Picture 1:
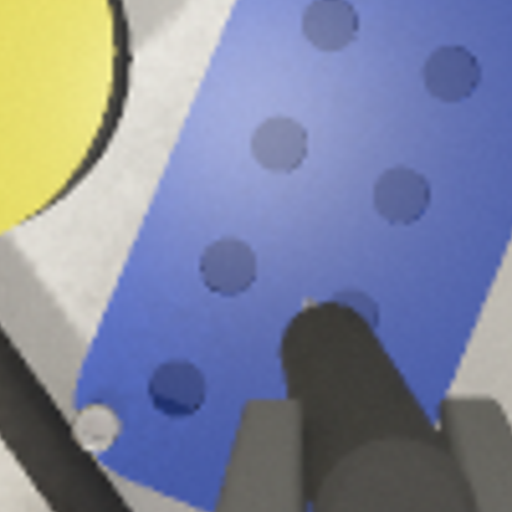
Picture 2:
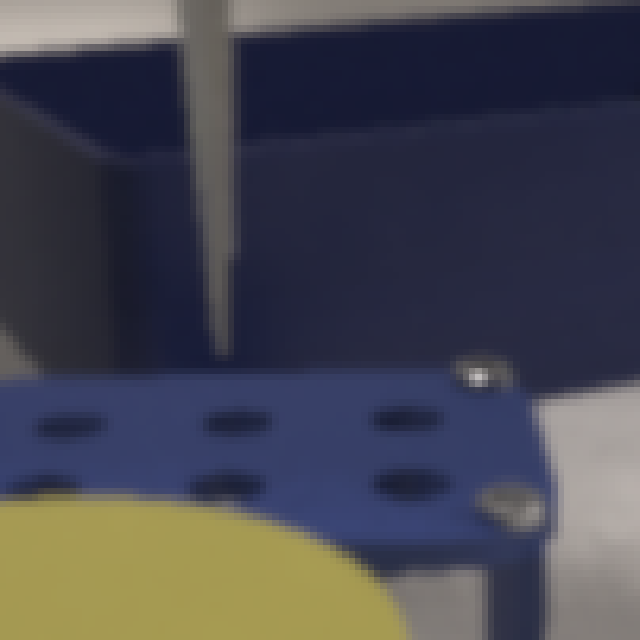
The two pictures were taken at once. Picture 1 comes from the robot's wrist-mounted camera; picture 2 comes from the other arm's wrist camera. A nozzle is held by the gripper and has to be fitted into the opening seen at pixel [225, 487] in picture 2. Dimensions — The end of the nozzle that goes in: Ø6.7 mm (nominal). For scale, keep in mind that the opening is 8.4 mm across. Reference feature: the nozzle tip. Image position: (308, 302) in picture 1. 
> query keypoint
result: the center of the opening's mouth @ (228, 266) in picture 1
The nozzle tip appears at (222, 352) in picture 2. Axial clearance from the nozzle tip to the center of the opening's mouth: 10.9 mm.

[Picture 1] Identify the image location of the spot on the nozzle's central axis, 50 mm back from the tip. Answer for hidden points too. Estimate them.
(329, 354)

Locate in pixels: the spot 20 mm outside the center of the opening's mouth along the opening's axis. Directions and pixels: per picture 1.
(227, 279)

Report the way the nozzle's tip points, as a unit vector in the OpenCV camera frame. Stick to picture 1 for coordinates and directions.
[-0.03, 0.03, 1.00]

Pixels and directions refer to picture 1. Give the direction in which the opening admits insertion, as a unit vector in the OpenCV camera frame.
[-0.02, 0.03, 1.00]

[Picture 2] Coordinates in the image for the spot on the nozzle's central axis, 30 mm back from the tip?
(207, 73)

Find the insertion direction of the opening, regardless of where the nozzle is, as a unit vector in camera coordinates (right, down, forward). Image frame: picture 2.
[0.03, 0.93, 0.36]

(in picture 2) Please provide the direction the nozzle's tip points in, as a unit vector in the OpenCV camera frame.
[0.03, 0.94, 0.35]

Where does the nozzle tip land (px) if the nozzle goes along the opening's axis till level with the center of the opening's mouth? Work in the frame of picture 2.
(227, 445)

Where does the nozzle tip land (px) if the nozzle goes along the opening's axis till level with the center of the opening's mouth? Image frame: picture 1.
(306, 293)

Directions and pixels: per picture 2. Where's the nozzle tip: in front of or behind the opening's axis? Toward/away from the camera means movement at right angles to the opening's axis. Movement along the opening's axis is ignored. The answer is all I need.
Behind

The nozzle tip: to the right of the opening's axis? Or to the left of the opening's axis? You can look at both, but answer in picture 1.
Right
